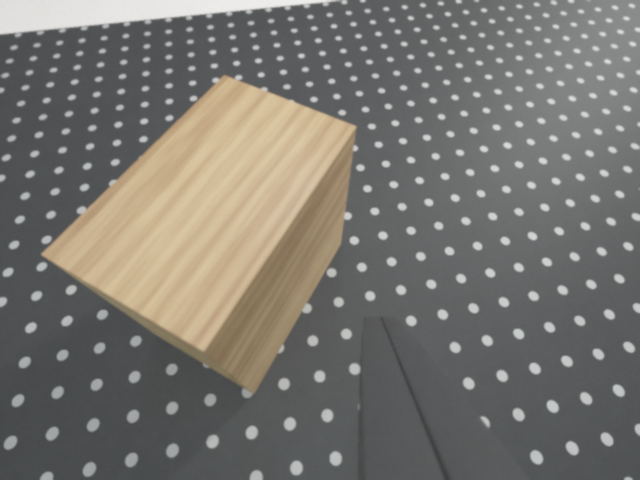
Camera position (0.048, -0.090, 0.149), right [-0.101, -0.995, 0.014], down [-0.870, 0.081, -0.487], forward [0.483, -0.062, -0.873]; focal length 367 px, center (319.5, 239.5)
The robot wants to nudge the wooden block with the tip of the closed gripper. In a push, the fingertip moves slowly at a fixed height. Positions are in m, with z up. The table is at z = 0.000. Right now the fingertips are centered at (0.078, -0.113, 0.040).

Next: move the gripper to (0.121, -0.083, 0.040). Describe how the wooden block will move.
It slides, and turns counterclockwise by about 20° (seen from above).

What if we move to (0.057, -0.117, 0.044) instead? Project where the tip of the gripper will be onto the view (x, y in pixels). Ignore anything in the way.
(411, 394)

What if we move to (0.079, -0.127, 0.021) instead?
(410, 331)

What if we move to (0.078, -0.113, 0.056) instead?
(388, 305)
